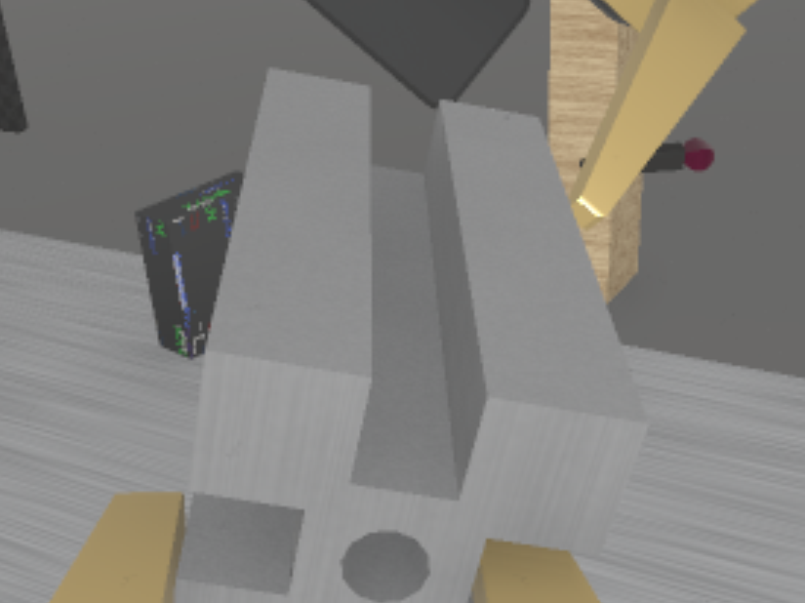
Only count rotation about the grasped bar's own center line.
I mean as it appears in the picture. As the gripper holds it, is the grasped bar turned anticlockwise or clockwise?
clockwise

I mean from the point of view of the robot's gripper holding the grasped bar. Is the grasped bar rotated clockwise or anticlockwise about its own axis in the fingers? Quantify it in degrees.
10° clockwise

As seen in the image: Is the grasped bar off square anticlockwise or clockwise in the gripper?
clockwise

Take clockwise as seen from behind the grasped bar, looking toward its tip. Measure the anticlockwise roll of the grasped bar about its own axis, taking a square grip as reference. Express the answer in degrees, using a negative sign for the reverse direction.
-10
